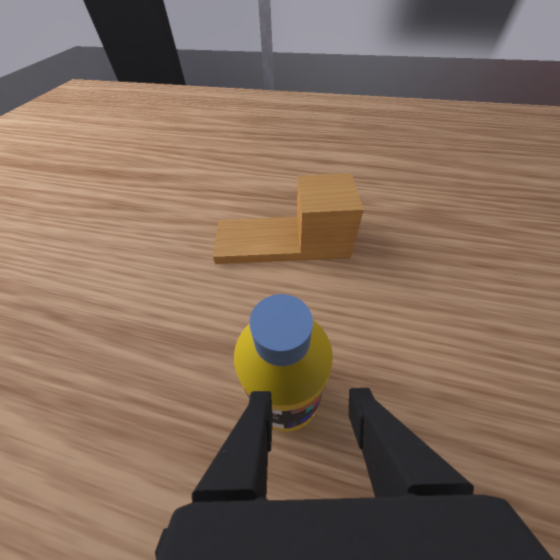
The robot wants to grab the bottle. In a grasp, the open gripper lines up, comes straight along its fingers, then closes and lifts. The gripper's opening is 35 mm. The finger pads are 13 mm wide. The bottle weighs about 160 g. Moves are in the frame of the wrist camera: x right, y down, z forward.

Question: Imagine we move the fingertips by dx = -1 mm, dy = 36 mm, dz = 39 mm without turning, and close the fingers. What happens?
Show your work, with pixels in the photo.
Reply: Open fingertips: (272, 435) and (330, 433)
Their height above the table: 43 mm
Way in: clear.
Between the pads: nothing. They close 4 mm short of it.
Answer: The fingers miss it, and close on air.

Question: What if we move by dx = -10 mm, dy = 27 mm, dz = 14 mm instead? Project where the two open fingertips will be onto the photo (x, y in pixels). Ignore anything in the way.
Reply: (252, 445) and (320, 443)

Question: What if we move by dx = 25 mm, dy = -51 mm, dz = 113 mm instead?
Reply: (304, 287) and (343, 285)

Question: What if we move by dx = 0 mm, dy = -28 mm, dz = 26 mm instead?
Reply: (273, 333) and (336, 330)

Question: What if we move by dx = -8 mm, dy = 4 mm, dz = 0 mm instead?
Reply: (255, 414) and (331, 412)
